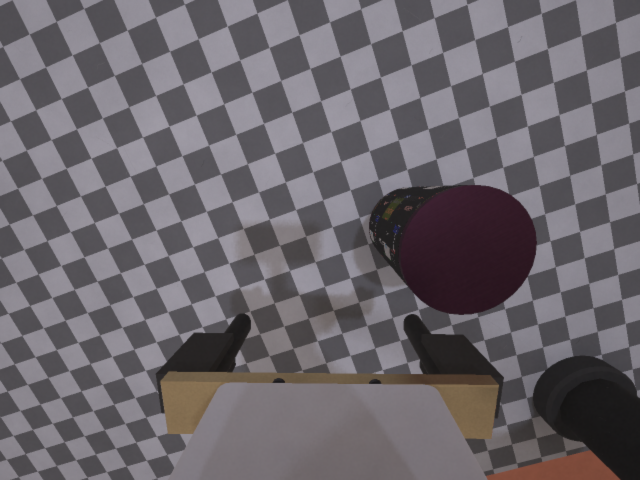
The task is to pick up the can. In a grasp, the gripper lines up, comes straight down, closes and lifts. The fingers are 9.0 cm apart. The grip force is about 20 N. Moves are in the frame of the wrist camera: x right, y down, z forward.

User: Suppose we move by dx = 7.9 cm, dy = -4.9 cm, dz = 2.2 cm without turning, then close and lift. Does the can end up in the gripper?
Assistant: Yes

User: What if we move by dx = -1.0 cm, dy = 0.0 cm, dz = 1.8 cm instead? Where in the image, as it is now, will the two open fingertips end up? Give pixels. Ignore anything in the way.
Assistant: (243, 314) and (379, 315)

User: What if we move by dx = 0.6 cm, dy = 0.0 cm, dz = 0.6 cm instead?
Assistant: (263, 320) and (410, 321)
